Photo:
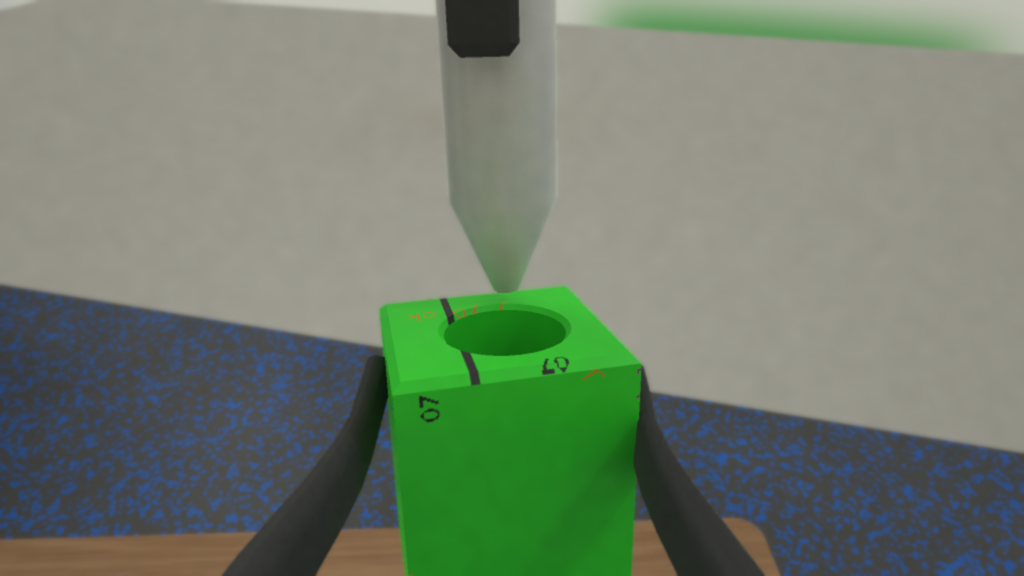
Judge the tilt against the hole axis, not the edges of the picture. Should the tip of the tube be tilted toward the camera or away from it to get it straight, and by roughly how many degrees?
Toward the camera, 2°
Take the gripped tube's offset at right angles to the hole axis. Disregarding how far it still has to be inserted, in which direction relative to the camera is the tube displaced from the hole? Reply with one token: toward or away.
away
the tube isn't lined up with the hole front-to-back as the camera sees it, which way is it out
back, away from the camera
